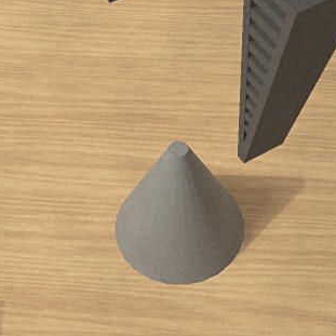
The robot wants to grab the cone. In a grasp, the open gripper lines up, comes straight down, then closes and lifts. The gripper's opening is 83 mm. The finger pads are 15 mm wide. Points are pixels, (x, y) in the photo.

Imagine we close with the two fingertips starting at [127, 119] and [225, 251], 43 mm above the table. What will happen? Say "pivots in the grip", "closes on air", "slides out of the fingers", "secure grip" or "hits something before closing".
secure grip
